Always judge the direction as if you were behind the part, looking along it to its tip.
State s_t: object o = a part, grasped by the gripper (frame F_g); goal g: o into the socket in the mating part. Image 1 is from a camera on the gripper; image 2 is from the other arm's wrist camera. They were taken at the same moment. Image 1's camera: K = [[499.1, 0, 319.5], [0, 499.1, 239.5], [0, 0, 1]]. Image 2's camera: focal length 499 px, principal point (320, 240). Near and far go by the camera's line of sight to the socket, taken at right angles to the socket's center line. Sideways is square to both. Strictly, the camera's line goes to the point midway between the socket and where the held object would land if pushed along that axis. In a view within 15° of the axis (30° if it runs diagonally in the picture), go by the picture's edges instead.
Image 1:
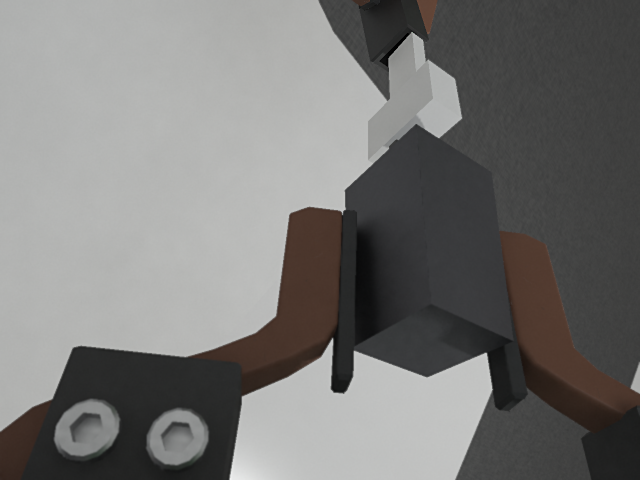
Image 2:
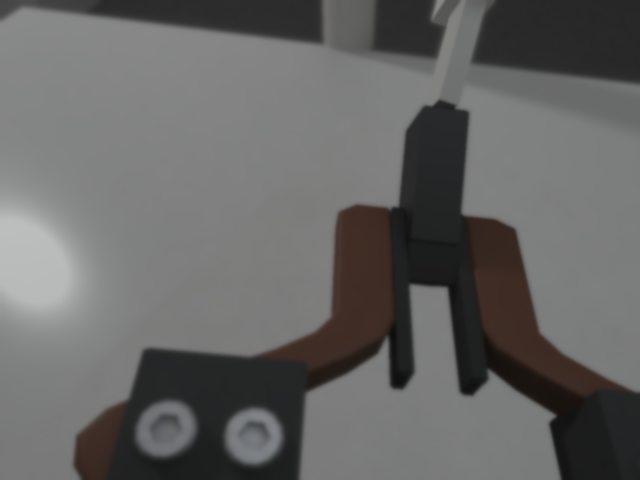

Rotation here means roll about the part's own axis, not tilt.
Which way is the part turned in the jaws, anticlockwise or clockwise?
clockwise

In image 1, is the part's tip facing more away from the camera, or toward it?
away

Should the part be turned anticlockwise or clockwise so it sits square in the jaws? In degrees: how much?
anticlockwise, 27°
